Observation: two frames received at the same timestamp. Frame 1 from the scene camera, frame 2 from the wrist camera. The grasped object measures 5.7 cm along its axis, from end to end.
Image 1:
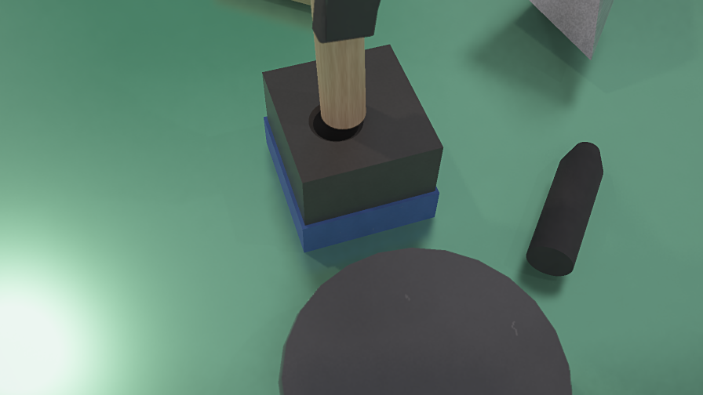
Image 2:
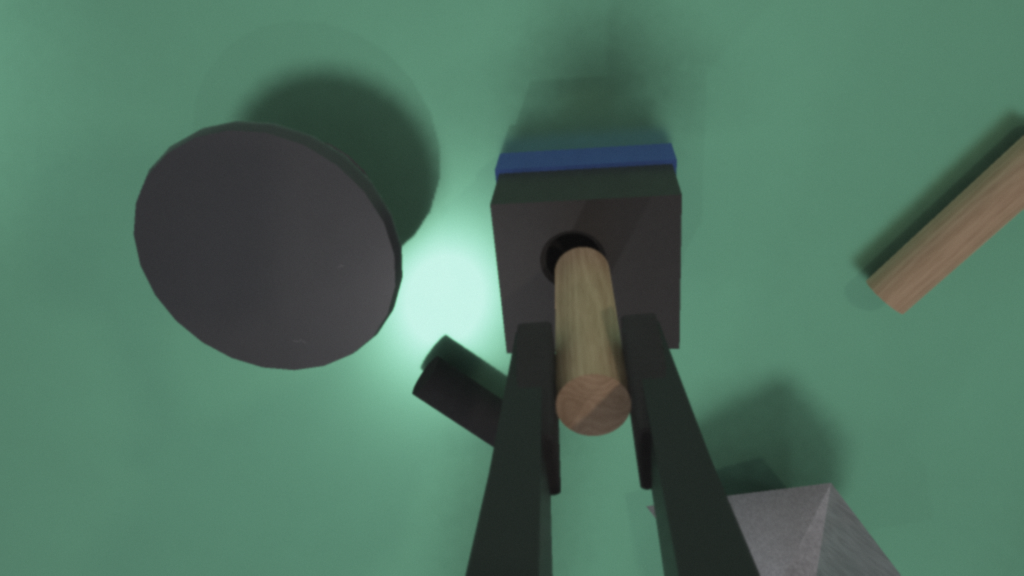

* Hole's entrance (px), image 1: (336, 120)
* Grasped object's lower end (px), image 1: (343, 112)
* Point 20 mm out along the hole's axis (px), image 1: (336, 73)
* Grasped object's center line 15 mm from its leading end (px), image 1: (341, 75)
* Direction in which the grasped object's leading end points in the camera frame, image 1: [0.03, 0.60, 0.80]
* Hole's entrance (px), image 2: (573, 260)
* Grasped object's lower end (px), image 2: (582, 272)
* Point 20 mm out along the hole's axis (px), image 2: (571, 300)
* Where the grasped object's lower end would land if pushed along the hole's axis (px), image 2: (582, 271)
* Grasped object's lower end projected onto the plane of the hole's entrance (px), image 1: (343, 113)
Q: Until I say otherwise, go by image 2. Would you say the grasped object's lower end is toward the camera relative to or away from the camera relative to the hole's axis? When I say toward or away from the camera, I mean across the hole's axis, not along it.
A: Away
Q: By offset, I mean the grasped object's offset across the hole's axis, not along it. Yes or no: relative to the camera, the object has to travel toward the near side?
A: Yes
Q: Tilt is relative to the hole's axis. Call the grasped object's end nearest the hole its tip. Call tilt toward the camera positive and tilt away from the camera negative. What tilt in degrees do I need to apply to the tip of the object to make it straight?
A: +2°
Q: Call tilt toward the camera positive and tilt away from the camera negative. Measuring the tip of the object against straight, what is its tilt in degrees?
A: -2°
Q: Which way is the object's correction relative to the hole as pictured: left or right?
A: Left
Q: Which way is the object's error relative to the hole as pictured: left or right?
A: Right
